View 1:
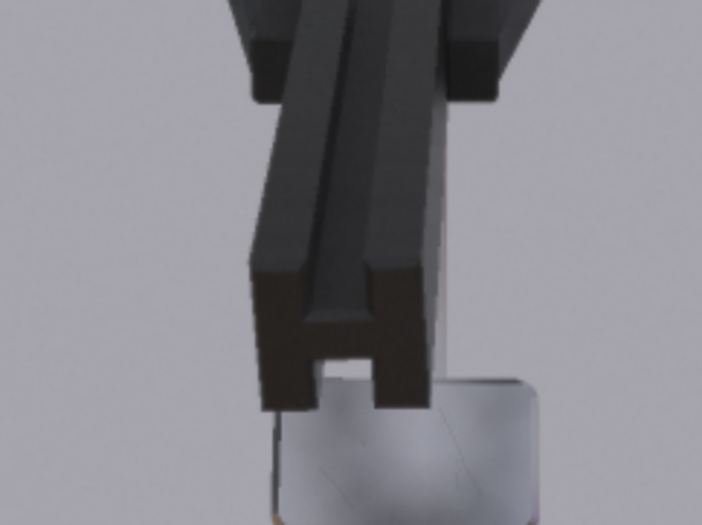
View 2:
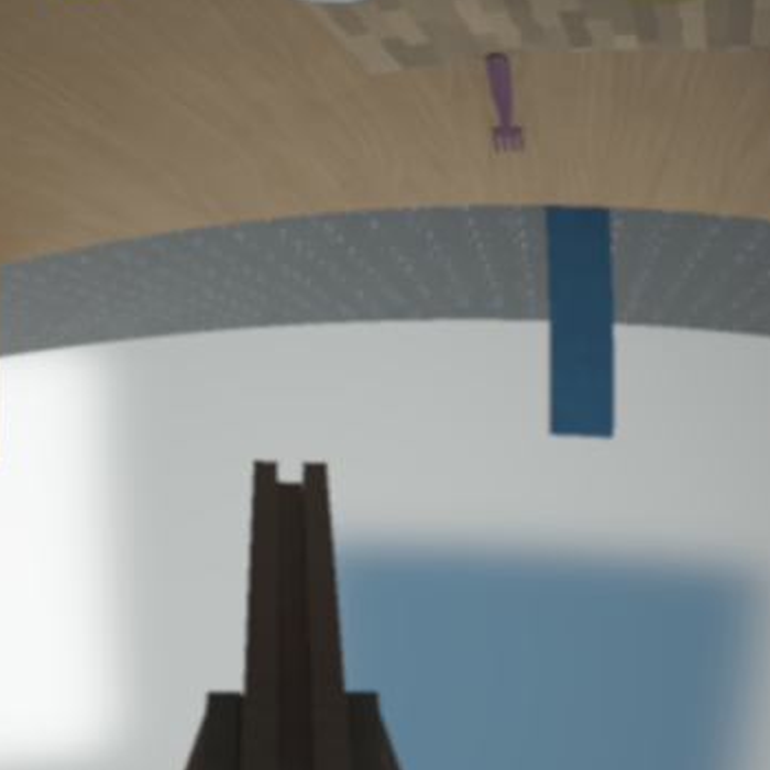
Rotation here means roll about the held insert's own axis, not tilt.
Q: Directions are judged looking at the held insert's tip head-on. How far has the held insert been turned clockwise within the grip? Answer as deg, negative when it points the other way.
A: -2.4

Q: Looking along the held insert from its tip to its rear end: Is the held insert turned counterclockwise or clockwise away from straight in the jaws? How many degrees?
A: counterclockwise, 2.4°

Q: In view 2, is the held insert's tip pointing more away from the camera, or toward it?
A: away
